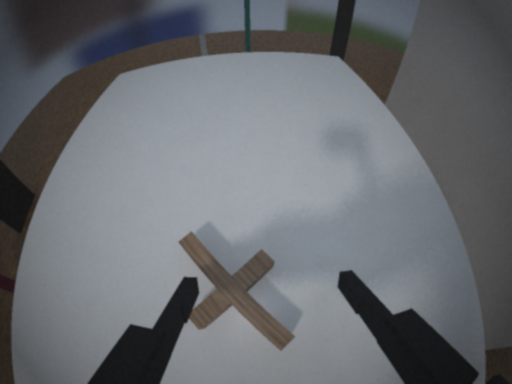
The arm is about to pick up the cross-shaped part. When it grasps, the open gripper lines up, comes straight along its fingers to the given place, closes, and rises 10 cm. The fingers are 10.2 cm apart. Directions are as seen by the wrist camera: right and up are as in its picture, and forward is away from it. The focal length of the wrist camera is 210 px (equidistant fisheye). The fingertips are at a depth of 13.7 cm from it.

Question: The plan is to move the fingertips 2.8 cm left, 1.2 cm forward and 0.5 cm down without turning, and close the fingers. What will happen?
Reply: It's held firmly, and lifts cleanly.

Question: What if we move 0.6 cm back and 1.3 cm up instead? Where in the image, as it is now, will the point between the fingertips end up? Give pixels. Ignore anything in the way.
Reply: (270, 272)

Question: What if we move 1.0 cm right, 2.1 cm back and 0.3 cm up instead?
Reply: (288, 294)

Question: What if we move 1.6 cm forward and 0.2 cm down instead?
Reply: (268, 279)
